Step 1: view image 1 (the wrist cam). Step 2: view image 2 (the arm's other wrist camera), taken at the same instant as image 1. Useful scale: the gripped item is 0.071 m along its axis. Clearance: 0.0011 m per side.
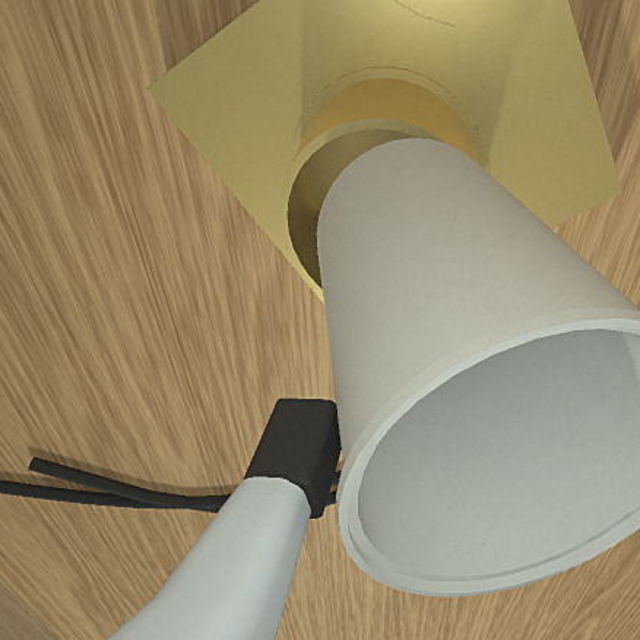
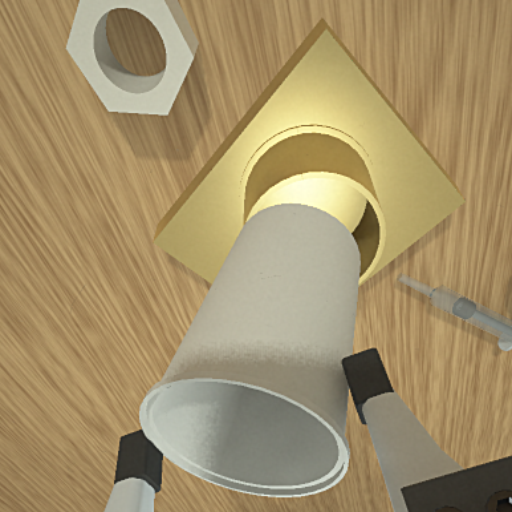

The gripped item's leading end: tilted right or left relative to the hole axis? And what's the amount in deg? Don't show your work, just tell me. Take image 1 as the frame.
left, 14 degrees
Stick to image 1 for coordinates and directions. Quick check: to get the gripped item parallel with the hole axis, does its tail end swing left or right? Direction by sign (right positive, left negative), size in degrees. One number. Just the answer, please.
-14
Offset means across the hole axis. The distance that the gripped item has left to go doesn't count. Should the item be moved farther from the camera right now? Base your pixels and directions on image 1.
Yes
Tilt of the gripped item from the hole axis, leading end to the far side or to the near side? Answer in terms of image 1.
far side
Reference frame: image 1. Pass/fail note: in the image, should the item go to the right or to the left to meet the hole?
To the left
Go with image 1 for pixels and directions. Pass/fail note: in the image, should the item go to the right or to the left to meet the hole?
To the left
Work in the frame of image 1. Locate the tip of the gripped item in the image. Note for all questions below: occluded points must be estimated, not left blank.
(413, 241)
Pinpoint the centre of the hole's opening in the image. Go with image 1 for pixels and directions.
(385, 234)
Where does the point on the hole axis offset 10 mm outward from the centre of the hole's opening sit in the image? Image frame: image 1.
(383, 256)
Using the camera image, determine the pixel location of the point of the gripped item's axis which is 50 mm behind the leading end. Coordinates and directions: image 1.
(486, 386)
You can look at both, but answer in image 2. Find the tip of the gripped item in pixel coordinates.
(297, 261)
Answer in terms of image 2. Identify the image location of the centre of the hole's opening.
(313, 244)
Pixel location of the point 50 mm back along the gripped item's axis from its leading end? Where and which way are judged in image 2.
(261, 379)
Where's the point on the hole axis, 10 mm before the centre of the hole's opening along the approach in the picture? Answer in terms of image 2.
(316, 261)
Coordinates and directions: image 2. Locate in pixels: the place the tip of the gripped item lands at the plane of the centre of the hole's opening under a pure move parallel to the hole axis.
(296, 252)
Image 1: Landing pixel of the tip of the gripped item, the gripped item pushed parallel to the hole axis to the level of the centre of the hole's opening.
(413, 230)
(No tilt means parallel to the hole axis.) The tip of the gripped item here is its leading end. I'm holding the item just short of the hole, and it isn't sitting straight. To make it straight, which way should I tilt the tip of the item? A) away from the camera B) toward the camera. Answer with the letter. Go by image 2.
A
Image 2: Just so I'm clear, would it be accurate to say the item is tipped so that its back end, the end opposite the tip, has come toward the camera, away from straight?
No
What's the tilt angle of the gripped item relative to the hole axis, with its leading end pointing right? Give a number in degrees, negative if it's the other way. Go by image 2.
14
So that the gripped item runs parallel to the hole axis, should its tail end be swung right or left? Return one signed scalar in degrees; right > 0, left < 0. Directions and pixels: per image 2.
14
